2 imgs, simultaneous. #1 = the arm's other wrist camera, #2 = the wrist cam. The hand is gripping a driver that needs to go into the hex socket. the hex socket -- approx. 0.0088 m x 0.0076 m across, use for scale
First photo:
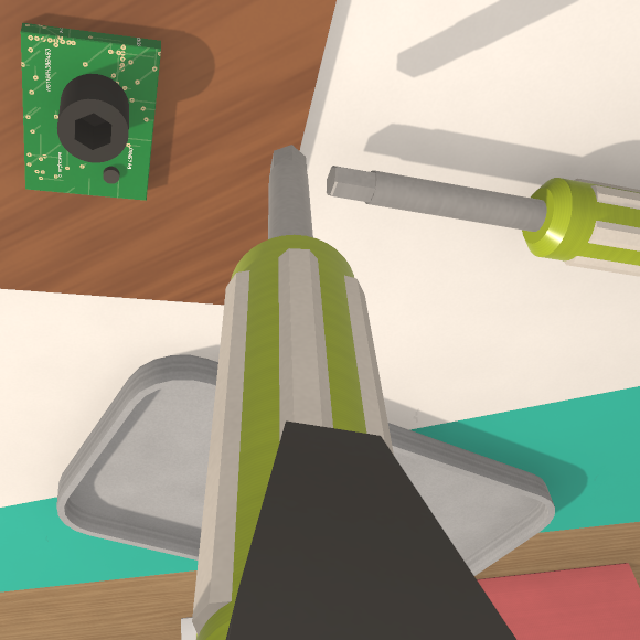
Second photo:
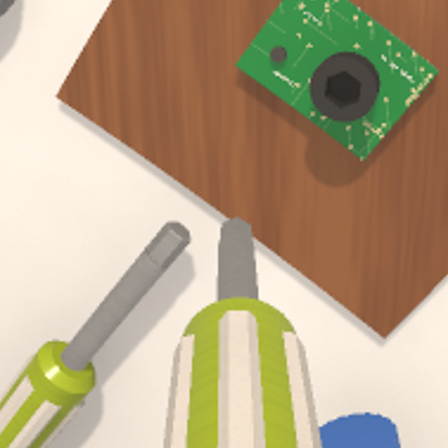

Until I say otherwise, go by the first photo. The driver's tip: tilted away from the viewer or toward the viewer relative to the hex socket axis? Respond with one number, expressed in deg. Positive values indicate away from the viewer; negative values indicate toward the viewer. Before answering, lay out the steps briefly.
If it were straight, the driver would be seen about 33° from end-on
It's seen about 20° from end-on
Its tail end leans 33 - 20 = 13° toward the viewer, so its tip points away from the viewer
Answer: 13
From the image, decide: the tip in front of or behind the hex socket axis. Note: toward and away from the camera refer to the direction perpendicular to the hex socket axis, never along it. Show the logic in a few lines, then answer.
Tip at (287, 161), hex socket at (93, 131)
Gap along the axis ≈ 4.8 mm
Pushed straight in, it lands at (285, 149)
Its miss has a component of 29.0 px away from the viewer
Scale that way ≈ 4.17 px/mm
Offset = 29.0 / 4.17 = 7.0 mm
Answer: behind
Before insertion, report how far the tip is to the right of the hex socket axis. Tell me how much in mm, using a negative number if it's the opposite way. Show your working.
Tip at (287, 161), hex socket at (93, 131)
Gap along the axis ≈ 4.8 mm
Pushed straight in, it lands at (285, 149)
Its miss has a component of 190.5 px to the right
Scale that way ≈ 4.65 px/mm
Offset = 190.5 / 4.65 = 41.0 mm
Answer: 41.0
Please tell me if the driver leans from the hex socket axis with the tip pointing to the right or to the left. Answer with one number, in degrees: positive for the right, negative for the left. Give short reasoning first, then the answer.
Tip at (287, 161)
50 mm back along its center line: (291, 268)
If it were straight, that would be at (320, 321)
The difference has a component of 30.9 px to the left
At about 5.83 px/mm, that's 30.9 / 5.83 = 5.3 mm
Its tail end leans asin(5.3 / 50) = 6° that way, so its tip points to the right
Answer: 6
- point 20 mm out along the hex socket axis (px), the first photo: (89, 186)
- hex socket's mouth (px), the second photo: (342, 89)
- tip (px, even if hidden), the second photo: (235, 231)
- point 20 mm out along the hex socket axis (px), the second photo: (332, 105)
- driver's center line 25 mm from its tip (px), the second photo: (237, 273)
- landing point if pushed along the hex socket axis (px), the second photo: (240, 225)
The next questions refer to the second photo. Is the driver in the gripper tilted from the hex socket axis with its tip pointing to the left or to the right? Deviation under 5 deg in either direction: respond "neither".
left
